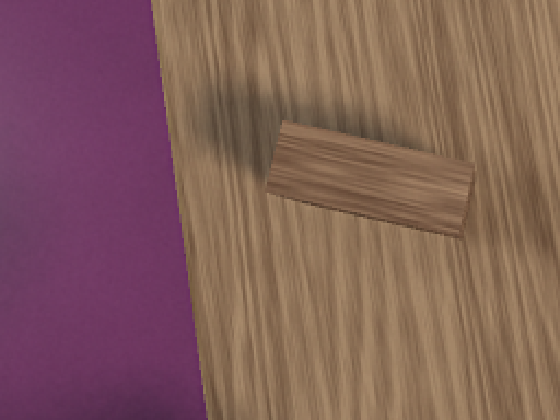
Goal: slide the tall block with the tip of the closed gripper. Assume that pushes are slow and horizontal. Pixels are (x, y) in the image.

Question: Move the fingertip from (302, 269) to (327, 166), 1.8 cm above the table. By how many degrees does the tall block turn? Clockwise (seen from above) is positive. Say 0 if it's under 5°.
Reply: 20

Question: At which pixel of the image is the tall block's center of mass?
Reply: (381, 185)

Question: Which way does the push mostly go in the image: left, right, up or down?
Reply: up
